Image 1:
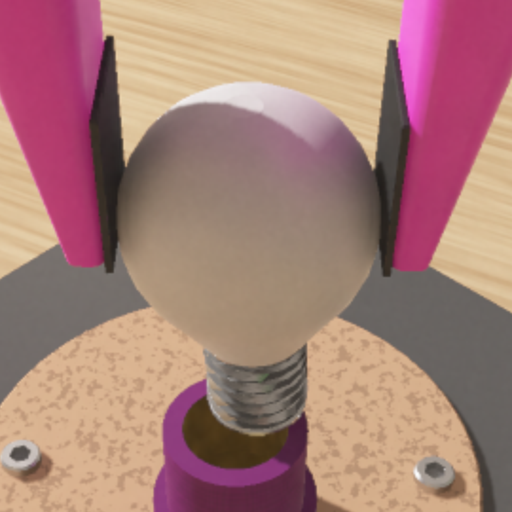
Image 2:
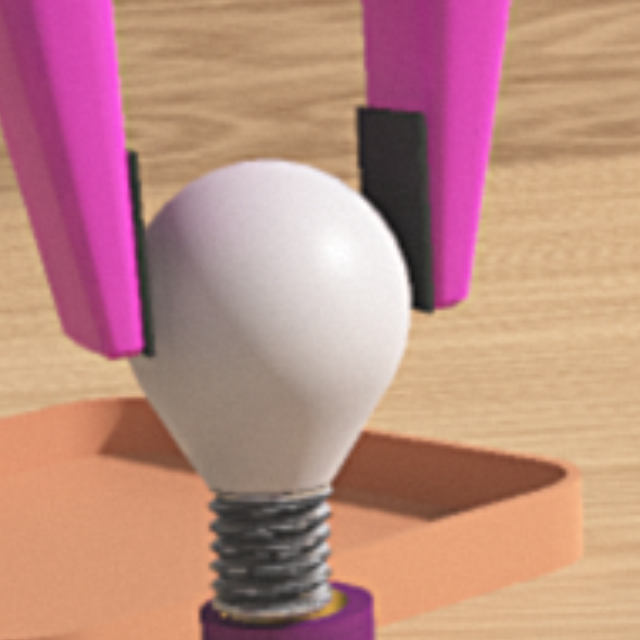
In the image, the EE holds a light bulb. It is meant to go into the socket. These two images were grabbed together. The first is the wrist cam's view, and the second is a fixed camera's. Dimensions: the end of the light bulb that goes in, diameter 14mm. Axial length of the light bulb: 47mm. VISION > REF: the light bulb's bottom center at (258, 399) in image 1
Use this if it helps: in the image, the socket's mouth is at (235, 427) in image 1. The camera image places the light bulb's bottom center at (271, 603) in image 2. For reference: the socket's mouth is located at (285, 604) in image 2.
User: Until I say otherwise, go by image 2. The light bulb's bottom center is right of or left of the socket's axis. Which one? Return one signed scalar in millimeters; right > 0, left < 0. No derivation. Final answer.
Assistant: -2
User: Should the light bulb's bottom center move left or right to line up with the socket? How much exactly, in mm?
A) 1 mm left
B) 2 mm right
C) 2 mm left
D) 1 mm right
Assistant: B
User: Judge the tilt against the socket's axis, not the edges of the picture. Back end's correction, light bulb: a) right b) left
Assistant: b
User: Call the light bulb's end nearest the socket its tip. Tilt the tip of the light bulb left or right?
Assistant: Right
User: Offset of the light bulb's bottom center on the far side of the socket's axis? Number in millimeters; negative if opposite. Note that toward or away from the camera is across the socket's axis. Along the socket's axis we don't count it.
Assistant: -5
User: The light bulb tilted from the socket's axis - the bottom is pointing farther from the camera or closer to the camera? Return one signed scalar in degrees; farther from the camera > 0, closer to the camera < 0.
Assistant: -1
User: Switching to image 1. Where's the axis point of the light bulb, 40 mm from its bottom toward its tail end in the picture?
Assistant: (246, 162)
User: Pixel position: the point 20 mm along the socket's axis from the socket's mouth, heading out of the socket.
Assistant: (235, 322)
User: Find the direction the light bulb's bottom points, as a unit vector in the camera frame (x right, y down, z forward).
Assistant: [0.03, 0.70, 0.71]
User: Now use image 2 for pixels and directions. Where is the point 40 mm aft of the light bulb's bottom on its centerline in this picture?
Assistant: (262, 235)
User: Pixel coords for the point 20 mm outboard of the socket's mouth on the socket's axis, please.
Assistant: (273, 429)
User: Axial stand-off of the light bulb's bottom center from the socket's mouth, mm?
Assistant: 1 mm
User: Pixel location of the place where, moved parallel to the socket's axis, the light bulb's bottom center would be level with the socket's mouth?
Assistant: (272, 616)
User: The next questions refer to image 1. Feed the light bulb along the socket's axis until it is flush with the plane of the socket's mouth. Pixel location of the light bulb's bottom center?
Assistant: (257, 406)
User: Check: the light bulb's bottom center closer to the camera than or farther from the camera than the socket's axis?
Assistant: farther
